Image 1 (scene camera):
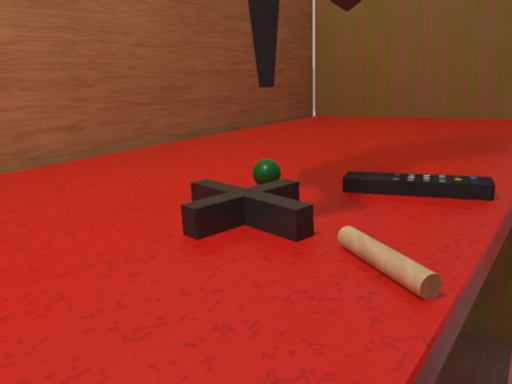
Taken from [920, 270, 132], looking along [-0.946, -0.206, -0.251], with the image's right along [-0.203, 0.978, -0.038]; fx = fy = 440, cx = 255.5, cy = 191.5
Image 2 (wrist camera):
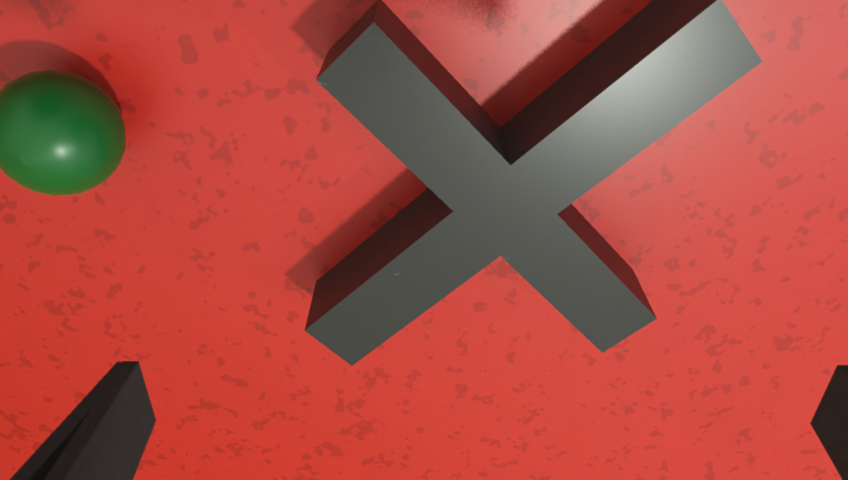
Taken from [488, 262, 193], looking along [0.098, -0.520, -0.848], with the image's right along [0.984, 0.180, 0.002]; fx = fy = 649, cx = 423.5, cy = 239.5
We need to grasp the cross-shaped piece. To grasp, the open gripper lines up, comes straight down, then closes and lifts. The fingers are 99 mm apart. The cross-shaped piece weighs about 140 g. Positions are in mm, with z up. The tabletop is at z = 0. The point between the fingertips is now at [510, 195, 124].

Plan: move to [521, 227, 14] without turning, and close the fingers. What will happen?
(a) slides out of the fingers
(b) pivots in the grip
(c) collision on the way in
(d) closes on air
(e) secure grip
c

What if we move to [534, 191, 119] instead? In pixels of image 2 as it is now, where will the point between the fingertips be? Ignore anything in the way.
[627, 404]

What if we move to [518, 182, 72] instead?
[489, 269]

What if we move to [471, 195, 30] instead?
[313, 114]

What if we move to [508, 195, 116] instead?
[471, 355]
